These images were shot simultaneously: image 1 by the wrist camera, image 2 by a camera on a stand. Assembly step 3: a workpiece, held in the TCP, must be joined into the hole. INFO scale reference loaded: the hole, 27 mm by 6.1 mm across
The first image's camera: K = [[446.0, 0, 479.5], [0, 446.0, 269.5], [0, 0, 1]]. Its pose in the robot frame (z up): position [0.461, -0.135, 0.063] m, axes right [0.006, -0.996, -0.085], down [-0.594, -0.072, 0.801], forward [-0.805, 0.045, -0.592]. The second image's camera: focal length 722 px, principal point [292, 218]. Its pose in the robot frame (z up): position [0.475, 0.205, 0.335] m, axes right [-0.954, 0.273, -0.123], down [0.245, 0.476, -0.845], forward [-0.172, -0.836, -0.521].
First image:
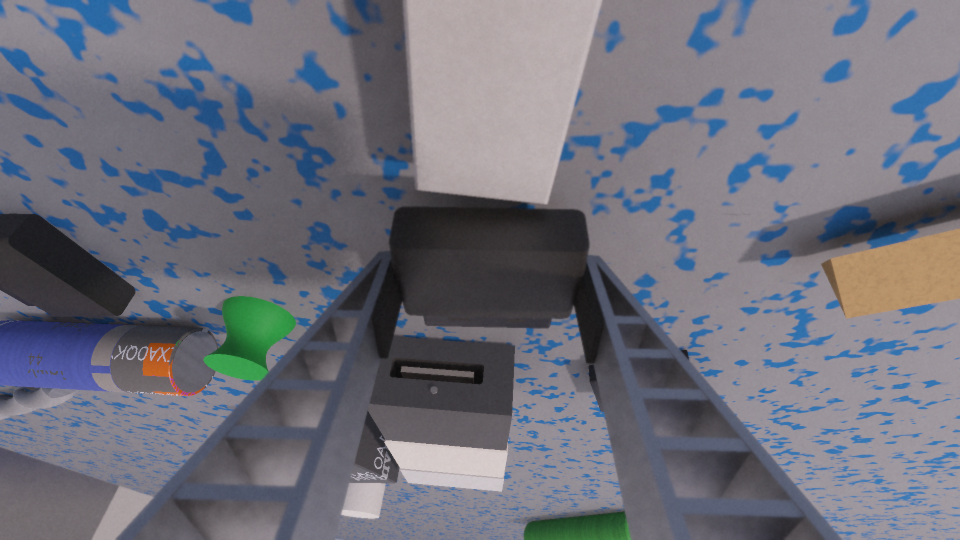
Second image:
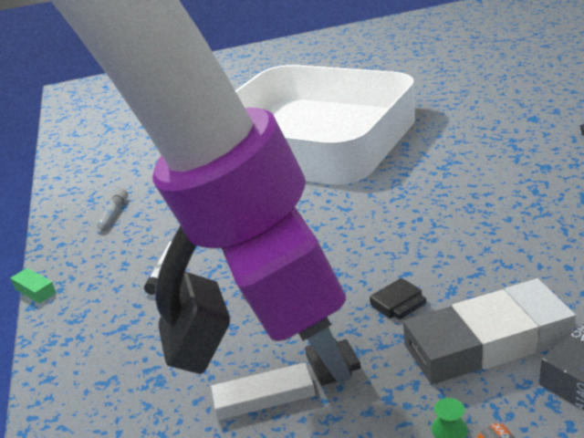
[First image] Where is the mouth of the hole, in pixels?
[437, 370]

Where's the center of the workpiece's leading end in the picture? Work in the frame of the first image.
[487, 316]

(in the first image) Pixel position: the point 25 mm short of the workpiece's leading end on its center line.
[488, 240]

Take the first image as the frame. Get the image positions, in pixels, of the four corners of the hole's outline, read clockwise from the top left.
[393, 357], [484, 364], [482, 384], [388, 377]

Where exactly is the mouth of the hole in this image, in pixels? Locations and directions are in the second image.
[417, 354]

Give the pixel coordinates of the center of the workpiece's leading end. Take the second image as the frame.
[353, 353]

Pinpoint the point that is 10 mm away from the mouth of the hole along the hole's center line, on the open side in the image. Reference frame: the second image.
[403, 358]

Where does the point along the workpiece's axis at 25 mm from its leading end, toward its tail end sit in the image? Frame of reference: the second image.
[317, 364]

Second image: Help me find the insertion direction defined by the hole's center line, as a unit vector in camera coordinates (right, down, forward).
[0.95, -0.25, 0.18]

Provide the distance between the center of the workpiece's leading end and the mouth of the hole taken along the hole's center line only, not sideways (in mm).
38.2 mm

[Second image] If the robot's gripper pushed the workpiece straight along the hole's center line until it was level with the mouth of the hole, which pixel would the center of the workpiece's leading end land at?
[408, 336]

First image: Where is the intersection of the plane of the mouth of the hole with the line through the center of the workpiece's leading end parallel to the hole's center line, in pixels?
[486, 384]

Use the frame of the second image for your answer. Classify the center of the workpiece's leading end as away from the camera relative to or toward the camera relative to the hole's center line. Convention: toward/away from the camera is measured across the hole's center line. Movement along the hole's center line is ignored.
Away

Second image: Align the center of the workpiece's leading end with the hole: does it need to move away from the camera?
No

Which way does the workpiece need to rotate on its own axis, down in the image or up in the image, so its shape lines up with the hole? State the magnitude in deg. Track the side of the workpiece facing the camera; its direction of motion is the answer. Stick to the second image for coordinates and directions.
Down, 3 deg

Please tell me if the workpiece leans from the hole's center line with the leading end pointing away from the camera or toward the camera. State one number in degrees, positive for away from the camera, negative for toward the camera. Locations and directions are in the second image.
0

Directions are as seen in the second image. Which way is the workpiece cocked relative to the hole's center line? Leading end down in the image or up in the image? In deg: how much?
0 deg

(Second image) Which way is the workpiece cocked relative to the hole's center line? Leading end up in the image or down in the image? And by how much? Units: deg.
0 deg

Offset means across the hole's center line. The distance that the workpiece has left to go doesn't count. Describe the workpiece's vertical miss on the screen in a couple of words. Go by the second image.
Too far up

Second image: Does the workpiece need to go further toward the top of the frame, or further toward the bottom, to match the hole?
Further toward the bottom

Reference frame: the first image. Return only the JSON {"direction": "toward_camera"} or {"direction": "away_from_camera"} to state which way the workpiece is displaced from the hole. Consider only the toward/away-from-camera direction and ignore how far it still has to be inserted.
{"direction": "toward_camera"}

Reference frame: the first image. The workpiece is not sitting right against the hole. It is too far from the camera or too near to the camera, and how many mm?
Too near to the camera, by 5.9 mm.
